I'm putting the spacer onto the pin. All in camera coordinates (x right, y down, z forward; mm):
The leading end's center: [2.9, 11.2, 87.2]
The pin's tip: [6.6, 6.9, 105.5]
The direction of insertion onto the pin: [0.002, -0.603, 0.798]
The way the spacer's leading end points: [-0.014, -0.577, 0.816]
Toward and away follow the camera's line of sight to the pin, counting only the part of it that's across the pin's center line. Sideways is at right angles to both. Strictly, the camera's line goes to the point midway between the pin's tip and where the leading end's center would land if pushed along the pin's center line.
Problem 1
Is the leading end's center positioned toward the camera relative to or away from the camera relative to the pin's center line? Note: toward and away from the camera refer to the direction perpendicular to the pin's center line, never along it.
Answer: Toward
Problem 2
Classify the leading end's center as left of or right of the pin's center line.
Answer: Left
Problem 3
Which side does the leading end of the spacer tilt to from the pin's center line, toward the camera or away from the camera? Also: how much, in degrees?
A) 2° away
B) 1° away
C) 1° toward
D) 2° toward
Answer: A
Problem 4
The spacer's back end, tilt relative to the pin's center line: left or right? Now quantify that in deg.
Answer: 1° right
